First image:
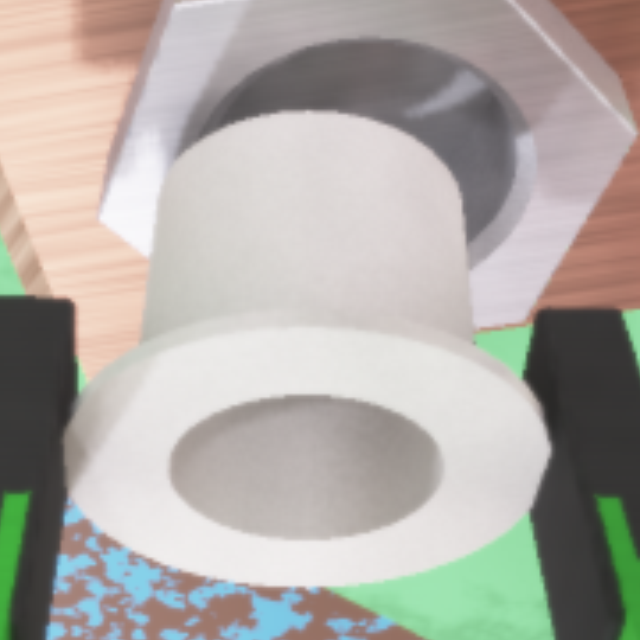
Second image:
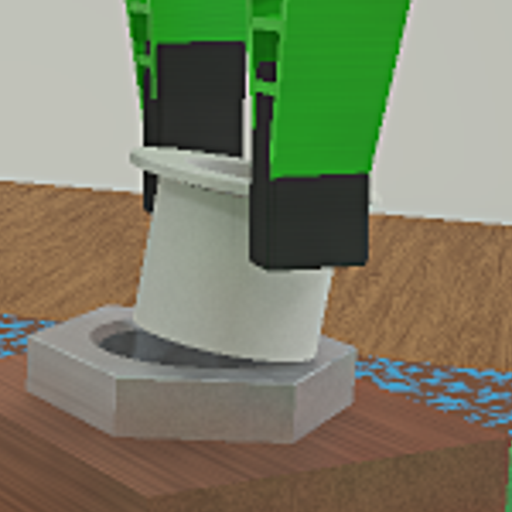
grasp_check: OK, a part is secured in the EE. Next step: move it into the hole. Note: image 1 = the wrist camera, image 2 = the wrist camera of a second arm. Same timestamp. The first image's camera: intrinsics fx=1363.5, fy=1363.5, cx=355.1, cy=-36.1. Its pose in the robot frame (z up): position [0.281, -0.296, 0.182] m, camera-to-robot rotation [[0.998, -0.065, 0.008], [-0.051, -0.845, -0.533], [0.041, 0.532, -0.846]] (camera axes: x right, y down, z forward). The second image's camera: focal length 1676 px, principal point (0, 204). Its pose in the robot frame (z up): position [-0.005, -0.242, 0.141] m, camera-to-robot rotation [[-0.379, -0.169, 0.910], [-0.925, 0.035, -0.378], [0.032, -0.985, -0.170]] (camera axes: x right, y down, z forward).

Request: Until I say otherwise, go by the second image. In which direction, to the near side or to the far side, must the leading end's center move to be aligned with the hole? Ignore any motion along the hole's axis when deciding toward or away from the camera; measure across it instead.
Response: far side
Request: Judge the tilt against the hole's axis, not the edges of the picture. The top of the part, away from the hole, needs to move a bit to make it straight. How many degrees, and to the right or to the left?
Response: 8° to the left
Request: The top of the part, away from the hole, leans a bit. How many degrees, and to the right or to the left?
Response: 8° to the right
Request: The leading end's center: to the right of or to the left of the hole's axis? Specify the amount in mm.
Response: right, 6 mm
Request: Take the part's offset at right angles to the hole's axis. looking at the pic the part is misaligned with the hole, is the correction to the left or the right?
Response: to the left
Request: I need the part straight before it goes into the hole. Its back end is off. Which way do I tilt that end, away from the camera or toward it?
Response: Toward the camera.
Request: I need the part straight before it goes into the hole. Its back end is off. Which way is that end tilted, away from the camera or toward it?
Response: Away from the camera.
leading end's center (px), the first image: (309, 217)
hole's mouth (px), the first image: (364, 178)
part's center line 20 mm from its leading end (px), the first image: (307, 362)
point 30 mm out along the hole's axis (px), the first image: (378, 375)
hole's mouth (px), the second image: (192, 340)
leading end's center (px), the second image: (223, 335)
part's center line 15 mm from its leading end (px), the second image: (238, 261)
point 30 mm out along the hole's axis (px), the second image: (200, 193)
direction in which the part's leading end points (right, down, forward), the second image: [-0.17, 0.97, 0.15]
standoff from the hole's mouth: 3 mm
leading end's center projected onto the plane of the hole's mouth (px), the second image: (223, 348)
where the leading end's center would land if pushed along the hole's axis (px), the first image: (309, 202)
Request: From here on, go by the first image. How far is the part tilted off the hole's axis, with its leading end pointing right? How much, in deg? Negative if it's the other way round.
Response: +2
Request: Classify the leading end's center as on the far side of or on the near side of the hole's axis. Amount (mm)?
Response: far side, 3 mm
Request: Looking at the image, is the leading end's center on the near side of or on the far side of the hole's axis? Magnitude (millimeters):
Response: far side, 3 mm
